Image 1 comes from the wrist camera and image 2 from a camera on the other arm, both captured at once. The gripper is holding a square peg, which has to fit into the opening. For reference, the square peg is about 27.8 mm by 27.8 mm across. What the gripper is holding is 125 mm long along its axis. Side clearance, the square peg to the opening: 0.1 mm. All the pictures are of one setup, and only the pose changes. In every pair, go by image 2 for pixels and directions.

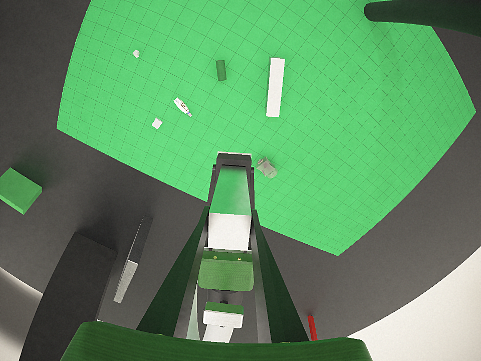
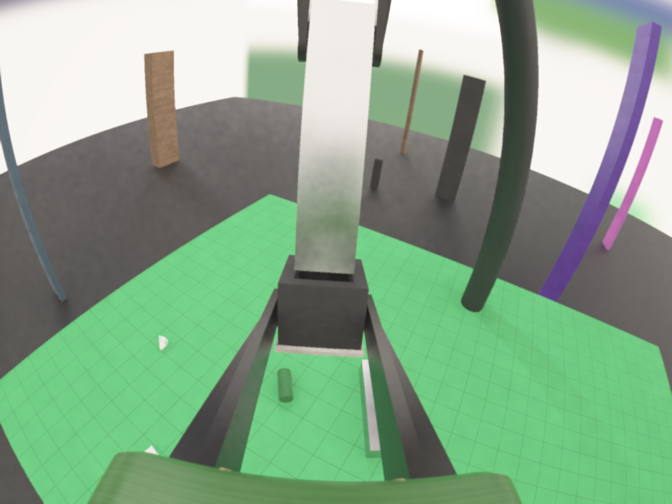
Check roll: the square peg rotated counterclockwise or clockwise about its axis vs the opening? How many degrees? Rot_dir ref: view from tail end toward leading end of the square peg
0°
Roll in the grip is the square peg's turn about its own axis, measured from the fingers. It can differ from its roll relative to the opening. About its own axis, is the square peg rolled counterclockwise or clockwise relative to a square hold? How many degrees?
0°
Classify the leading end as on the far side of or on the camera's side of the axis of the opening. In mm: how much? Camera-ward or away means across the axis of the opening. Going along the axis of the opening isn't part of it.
0.0 mm
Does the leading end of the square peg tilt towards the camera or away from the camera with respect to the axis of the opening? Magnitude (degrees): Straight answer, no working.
0°
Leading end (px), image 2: (324, 262)
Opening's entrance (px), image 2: (324, 269)
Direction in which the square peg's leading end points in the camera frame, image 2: [-0.07, 0.95, 0.30]

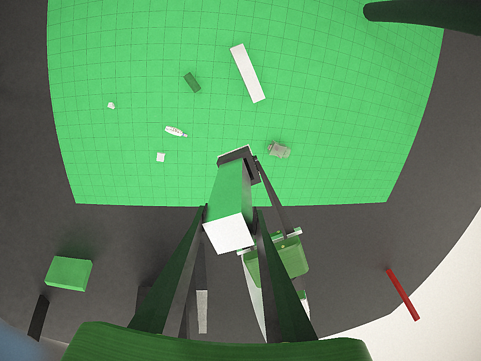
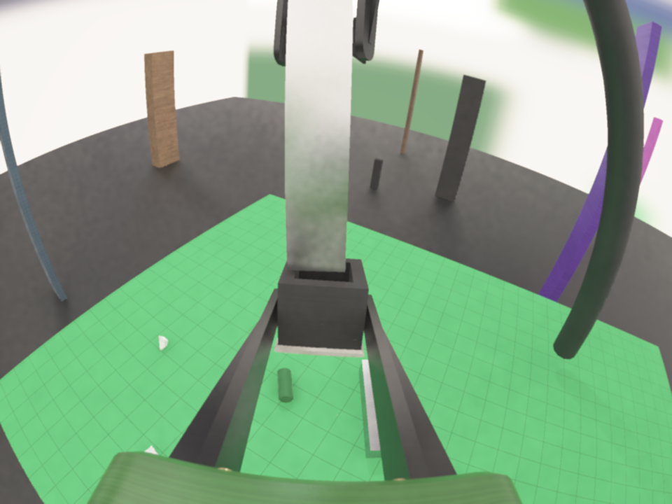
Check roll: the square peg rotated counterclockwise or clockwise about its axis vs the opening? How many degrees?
2° clockwise
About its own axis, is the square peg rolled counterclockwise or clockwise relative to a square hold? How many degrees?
24° counterclockwise
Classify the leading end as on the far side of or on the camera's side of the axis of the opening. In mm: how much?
3.7 mm to the far side
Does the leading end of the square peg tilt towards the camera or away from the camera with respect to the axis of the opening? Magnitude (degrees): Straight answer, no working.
3° away
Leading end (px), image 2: (318, 259)
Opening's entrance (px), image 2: (324, 269)
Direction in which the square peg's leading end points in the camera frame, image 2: [-0.02, 0.93, 0.36]

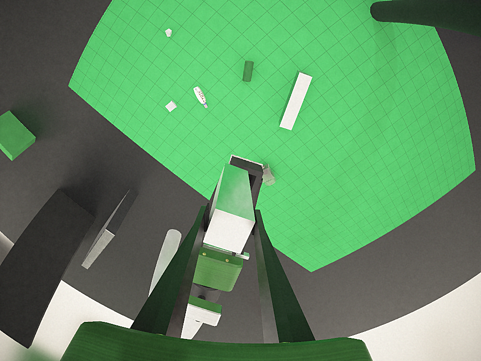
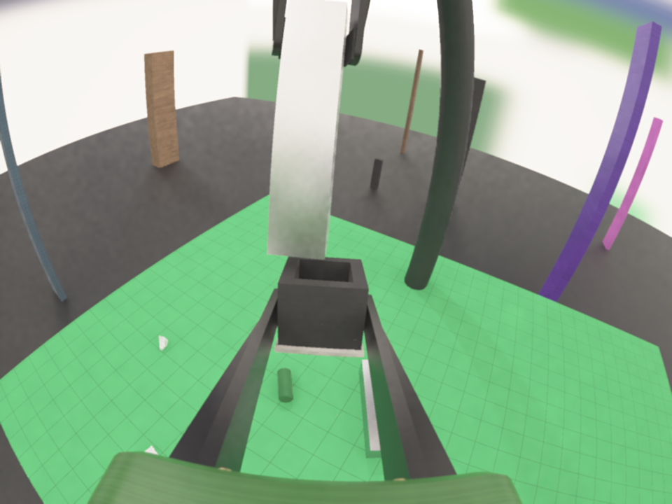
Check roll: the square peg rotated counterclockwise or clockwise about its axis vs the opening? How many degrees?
3° clockwise
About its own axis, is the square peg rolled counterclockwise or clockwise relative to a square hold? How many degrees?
16° clockwise
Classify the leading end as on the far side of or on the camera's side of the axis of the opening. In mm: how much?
6.5 mm to the far side
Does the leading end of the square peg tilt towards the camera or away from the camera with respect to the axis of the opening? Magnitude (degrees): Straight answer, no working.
2° towards
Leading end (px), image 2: (299, 249)
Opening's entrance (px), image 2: (324, 269)
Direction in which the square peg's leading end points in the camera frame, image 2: [-0.09, 0.96, 0.28]

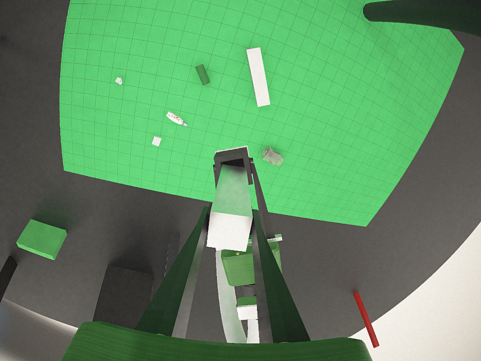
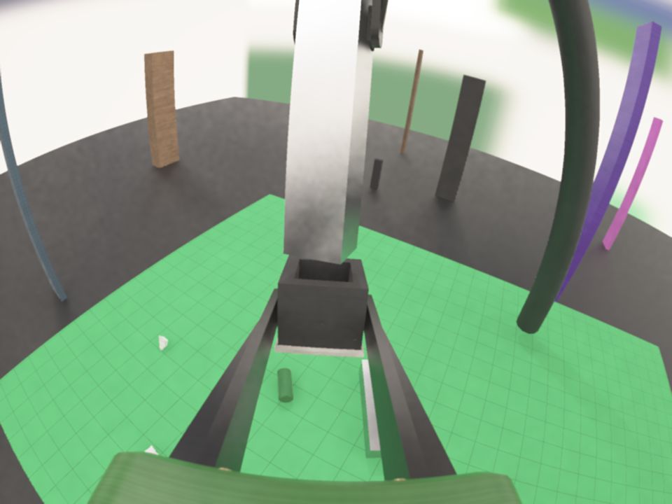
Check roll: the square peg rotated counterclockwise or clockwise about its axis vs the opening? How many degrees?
19° clockwise
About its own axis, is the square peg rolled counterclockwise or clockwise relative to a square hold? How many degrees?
4° clockwise
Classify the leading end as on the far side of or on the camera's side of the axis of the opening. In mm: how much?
4.1 mm to the camera's side
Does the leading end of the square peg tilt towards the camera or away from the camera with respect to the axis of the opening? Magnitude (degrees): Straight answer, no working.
0°
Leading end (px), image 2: (321, 250)
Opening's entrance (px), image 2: (324, 269)
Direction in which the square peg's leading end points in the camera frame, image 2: [-0.07, 0.95, 0.30]

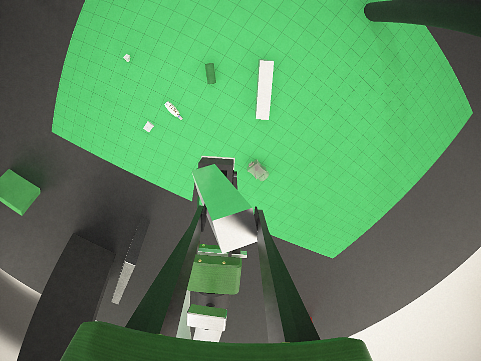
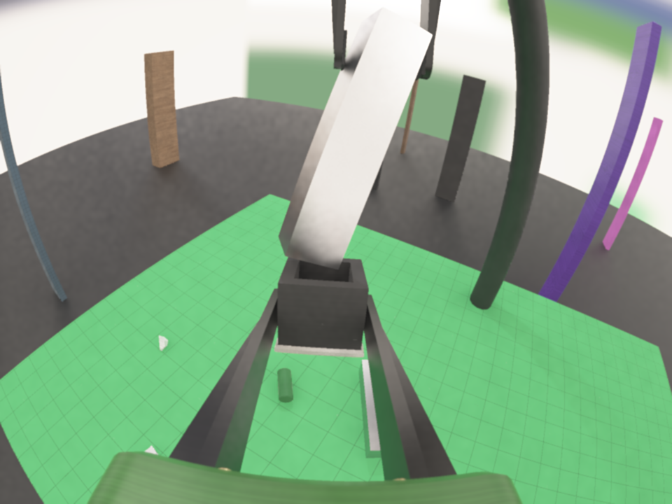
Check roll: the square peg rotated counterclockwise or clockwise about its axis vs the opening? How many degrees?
16° counterclockwise
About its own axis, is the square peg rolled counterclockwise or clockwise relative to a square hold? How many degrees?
16° counterclockwise
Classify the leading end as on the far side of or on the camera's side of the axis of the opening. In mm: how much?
5.1 mm to the far side
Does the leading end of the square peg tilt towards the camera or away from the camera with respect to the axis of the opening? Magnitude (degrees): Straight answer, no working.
0°
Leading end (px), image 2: (306, 252)
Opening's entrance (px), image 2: (324, 269)
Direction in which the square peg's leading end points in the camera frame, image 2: [-0.36, 0.89, 0.27]

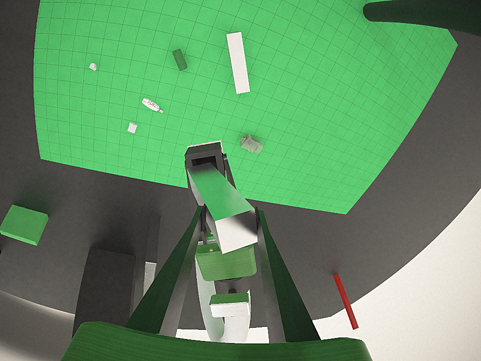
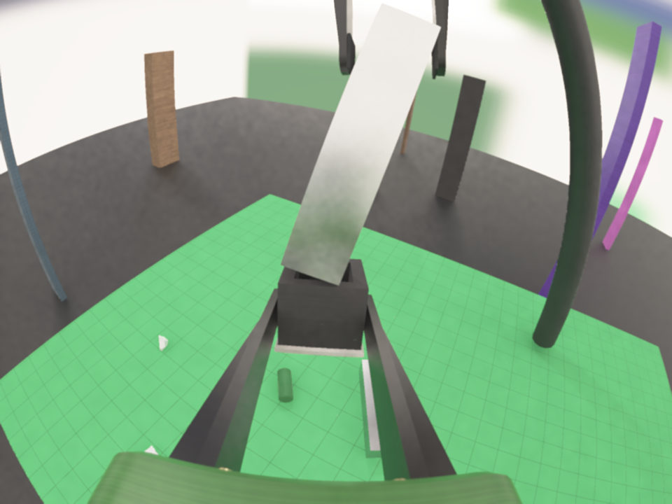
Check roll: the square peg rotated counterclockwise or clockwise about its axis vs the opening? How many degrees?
0°
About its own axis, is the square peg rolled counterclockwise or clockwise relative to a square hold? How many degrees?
13° counterclockwise
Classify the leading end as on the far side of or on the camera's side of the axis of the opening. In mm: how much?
6.3 mm to the camera's side
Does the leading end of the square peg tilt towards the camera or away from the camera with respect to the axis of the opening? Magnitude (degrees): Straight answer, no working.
1° towards
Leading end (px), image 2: (311, 265)
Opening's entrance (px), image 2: (324, 269)
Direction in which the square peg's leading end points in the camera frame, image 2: [-0.35, 0.90, 0.26]
